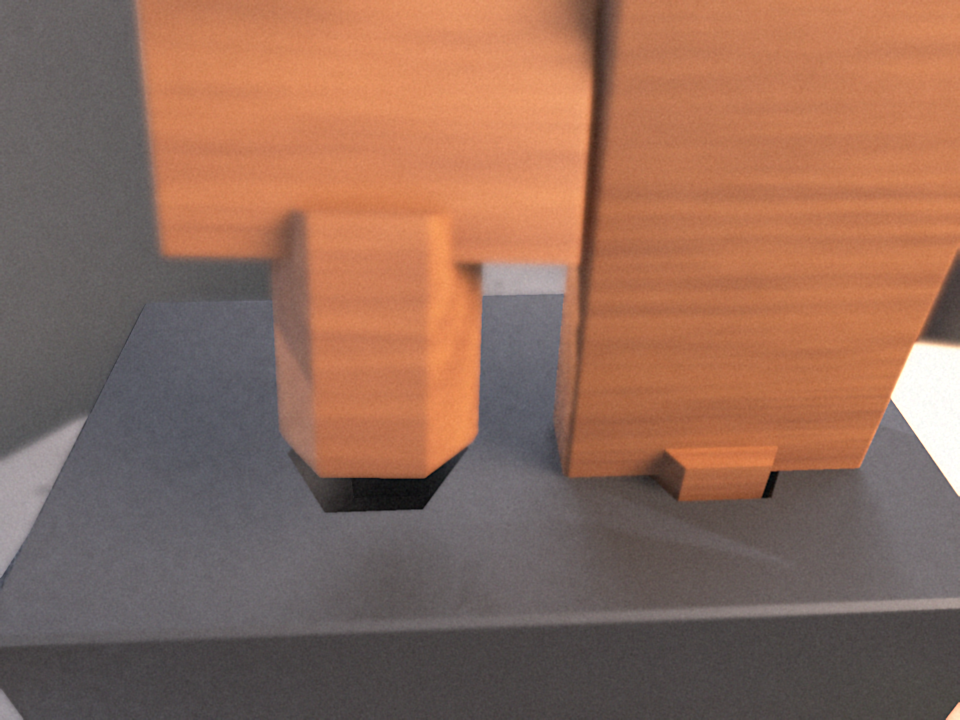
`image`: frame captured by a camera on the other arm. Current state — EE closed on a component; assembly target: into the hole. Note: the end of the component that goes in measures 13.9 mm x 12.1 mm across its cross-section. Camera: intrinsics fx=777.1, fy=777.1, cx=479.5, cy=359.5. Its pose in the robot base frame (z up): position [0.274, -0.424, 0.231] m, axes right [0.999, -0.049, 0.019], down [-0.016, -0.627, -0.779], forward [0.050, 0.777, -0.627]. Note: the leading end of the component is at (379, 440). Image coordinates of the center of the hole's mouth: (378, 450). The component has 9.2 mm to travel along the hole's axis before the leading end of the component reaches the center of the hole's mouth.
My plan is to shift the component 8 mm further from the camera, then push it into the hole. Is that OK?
Not yet. Swing the component's tail end 5° to the left and 20° nearer to the camera, pivoting on its tip. Then make that move, and guide it straight in.

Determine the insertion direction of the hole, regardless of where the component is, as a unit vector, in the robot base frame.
[0.01, 0.00, -1.00]

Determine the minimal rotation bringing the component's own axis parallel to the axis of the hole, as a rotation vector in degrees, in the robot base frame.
[21, -2, 0]

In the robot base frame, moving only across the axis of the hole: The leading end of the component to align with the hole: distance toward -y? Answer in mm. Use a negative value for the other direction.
-8

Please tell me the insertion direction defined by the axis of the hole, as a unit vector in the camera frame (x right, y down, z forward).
[-0.01, 0.78, 0.63]

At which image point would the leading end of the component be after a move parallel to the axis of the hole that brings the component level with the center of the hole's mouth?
(388, 524)

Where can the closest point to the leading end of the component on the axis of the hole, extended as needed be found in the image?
(369, 368)
